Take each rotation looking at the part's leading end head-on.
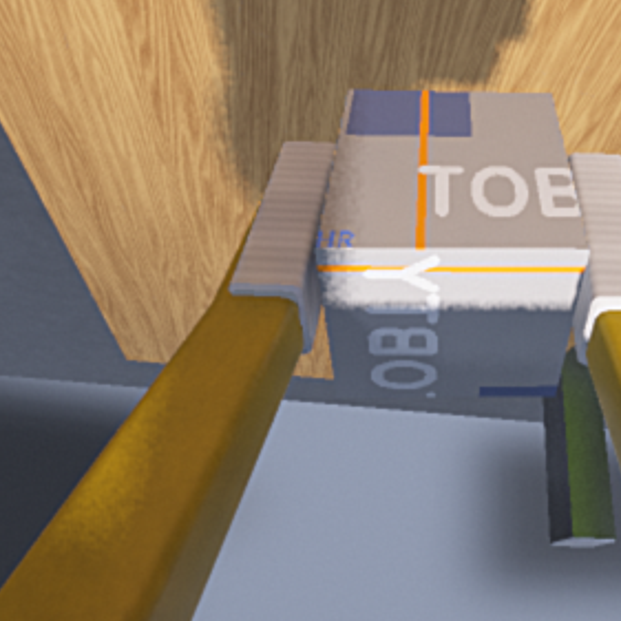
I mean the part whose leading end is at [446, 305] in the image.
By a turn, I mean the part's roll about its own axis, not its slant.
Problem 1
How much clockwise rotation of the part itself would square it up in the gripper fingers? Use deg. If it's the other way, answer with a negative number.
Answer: -2.5
